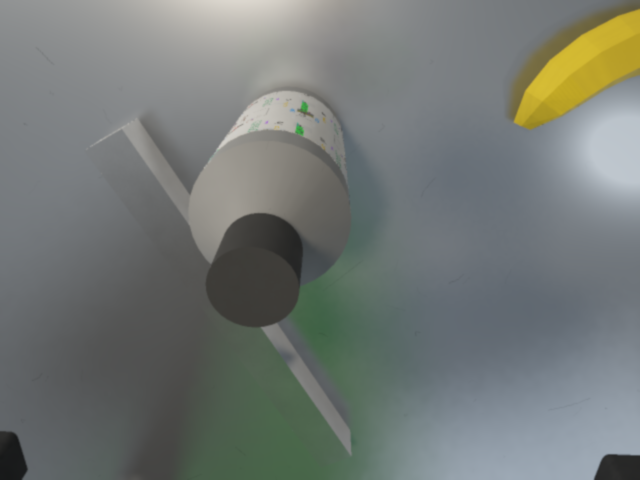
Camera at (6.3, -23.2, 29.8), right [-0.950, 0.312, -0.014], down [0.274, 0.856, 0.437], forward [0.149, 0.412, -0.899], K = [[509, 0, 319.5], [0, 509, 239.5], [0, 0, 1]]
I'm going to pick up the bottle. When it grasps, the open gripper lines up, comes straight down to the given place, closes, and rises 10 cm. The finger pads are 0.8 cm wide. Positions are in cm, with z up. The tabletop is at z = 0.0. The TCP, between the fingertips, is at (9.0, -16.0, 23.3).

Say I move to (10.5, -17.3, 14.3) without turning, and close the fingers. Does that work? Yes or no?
Yes

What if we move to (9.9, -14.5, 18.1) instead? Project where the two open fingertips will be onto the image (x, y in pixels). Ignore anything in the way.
(122, 346) and (481, 360)

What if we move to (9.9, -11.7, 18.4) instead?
(160, 425) and (499, 438)

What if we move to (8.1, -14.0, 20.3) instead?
(163, 404) and (580, 419)
